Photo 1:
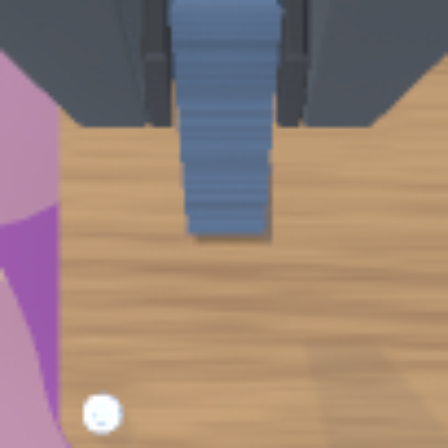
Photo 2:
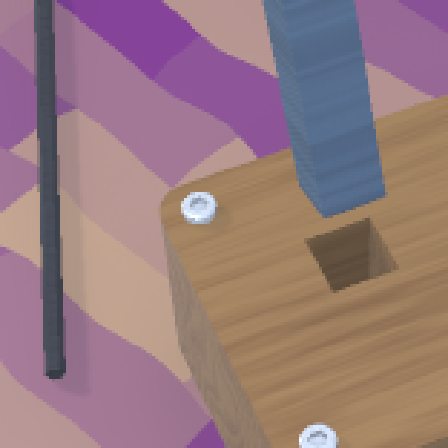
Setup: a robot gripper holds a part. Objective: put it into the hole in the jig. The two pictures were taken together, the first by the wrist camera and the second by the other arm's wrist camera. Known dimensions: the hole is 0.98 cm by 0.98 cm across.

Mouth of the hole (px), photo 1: (233, 203)
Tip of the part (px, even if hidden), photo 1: (225, 199)
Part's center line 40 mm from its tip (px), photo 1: (225, 51)
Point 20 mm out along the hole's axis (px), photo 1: (237, 197)
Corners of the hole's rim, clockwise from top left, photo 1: (194, 164), (273, 164), (273, 243), (194, 243)
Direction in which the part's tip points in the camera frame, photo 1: [0.00, 0.26, 0.96]
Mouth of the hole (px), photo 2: (351, 254)
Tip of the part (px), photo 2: (342, 194)
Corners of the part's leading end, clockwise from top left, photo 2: (305, 189), (357, 170), (380, 198), (326, 218)
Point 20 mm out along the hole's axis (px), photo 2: (350, 159)
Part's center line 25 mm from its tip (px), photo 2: (312, 28)
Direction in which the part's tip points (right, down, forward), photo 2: [0.15, 0.77, 0.62]
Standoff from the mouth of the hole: 13.6 mm
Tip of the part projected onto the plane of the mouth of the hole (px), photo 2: (343, 257)
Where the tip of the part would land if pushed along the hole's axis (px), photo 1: (223, 203)
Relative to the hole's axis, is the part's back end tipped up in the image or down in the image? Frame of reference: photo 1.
Up
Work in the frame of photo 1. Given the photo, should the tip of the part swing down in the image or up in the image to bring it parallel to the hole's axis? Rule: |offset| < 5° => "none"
Up
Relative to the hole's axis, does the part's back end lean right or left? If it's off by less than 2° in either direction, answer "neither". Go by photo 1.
neither
